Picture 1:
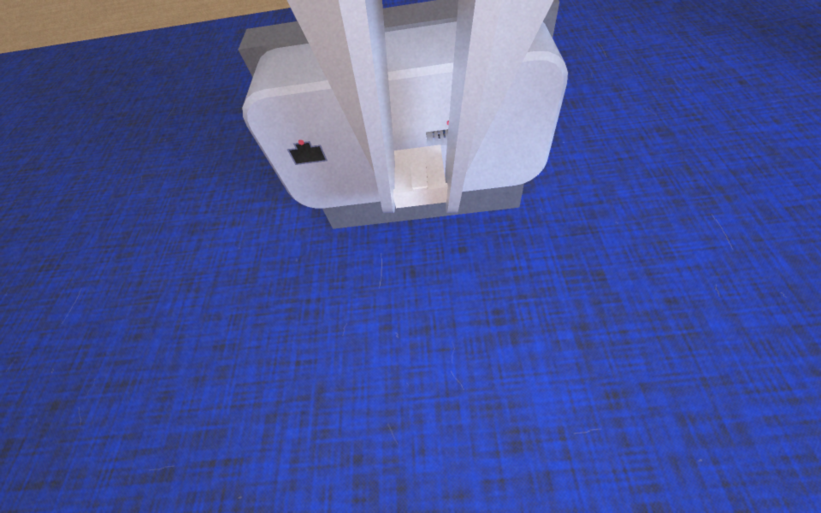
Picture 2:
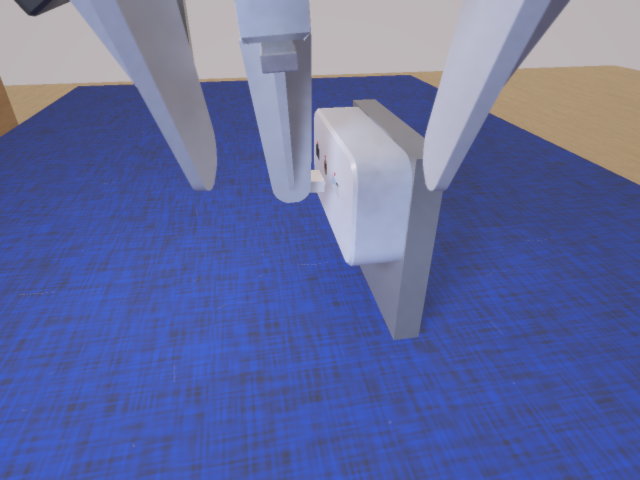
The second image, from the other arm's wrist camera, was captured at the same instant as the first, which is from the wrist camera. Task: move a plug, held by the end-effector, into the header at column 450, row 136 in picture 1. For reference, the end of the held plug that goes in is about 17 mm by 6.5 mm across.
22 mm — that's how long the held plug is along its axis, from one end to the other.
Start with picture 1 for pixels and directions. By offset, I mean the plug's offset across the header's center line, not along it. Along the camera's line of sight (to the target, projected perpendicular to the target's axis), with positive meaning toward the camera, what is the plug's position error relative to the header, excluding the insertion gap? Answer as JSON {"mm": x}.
{"mm": -2.0}

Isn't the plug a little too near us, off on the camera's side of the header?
No

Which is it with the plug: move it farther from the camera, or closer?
Move it closer to the camera, 2.0 mm.

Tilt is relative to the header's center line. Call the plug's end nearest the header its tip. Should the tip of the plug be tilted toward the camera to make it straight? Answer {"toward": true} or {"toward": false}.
{"toward": true}

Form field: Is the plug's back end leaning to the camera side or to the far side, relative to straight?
The back end leans 2° to the camera side.

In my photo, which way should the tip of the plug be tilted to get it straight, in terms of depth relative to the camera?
Toward the camera

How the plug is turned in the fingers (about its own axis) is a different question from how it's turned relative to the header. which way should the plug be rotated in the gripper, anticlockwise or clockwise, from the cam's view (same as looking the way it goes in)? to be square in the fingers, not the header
clockwise

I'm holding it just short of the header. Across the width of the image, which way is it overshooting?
To the left.

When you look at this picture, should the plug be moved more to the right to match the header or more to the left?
right

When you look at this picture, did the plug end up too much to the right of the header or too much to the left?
left
